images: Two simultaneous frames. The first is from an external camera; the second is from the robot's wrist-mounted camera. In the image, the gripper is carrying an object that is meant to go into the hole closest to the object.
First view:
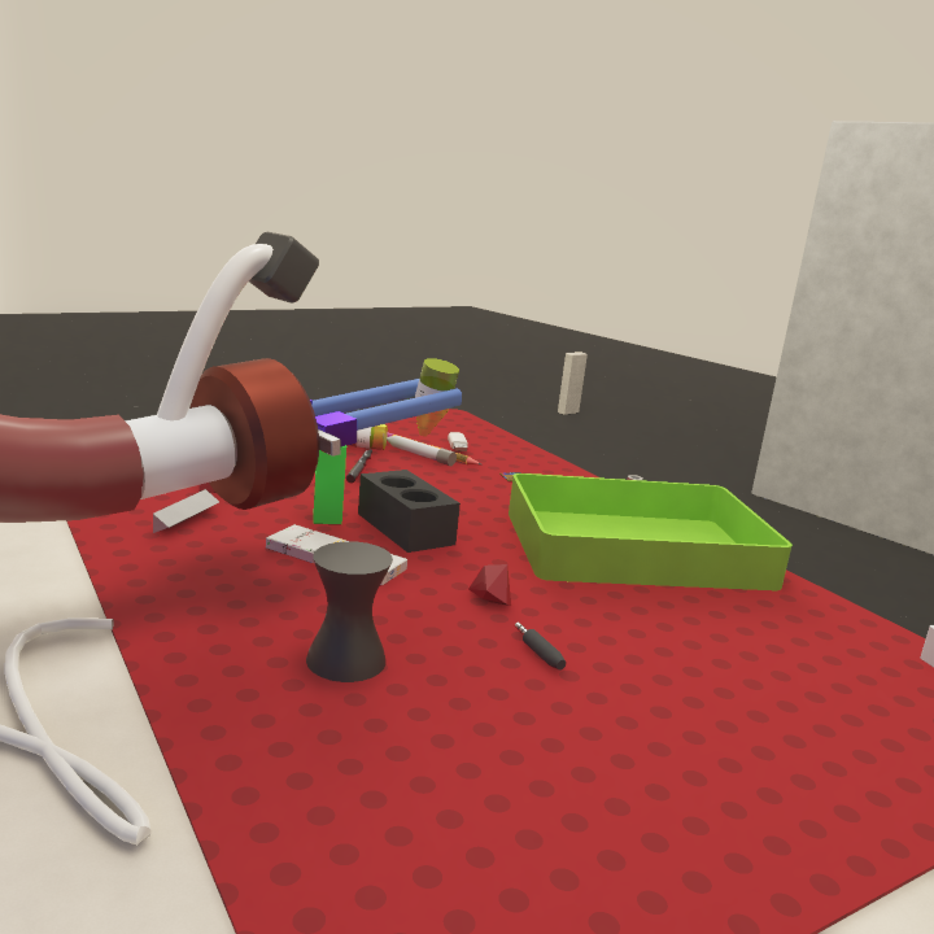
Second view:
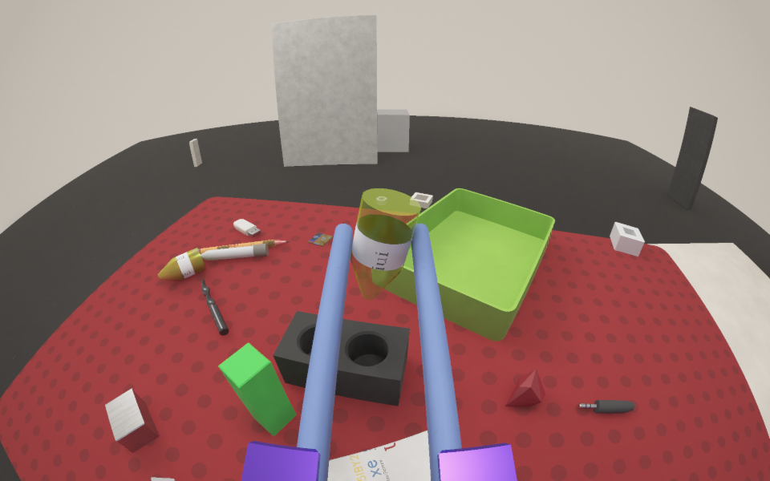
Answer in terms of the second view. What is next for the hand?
Tilt the object's top 12.3° left, pivoting on its tip. Move the object 1.7 mm left and 3.3 mm away from the camera. Then guide it straight in.
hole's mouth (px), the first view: (419, 495)
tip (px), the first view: (423, 434)
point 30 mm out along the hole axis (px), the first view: (422, 454)
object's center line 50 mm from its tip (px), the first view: (441, 366)
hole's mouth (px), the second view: (367, 348)
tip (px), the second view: (368, 296)
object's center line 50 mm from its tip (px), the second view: (391, 202)
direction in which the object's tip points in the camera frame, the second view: [-0.21, 0.83, 0.51]
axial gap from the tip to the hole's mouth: 45.4 mm
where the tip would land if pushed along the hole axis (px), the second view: (371, 352)
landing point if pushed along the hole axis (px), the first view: (417, 497)
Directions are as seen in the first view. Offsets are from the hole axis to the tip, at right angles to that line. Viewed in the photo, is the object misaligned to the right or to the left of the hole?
Left
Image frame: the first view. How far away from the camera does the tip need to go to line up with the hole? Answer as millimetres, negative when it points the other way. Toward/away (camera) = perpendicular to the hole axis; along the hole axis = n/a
3.6
